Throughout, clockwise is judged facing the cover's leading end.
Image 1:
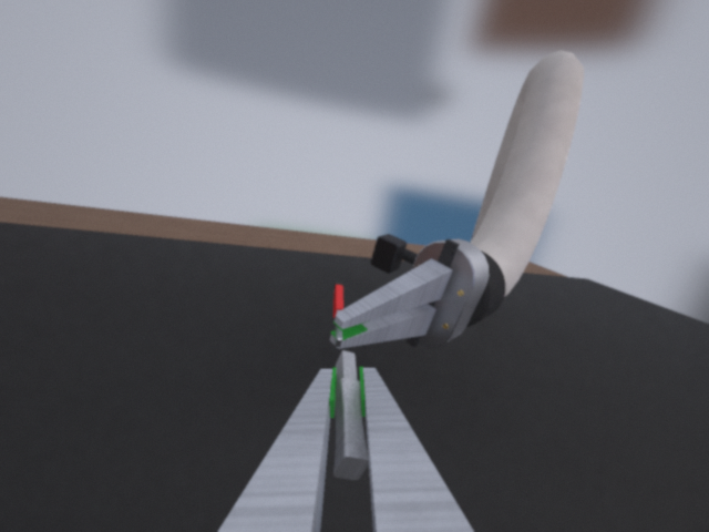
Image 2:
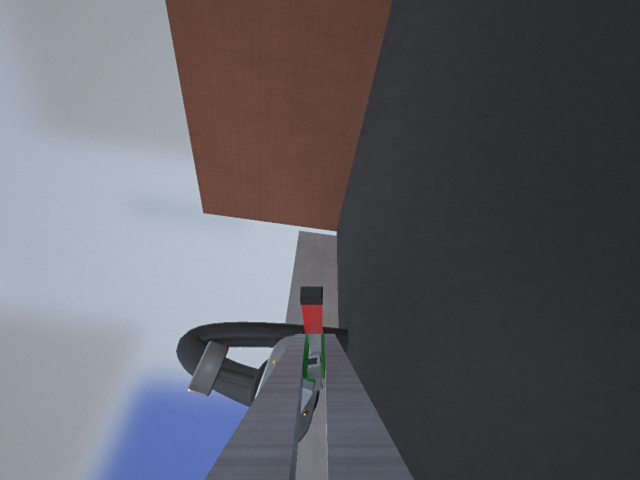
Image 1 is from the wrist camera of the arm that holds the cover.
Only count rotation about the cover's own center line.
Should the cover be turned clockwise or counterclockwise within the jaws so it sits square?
Clockwise
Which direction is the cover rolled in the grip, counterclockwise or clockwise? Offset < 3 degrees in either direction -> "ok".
Counterclockwise
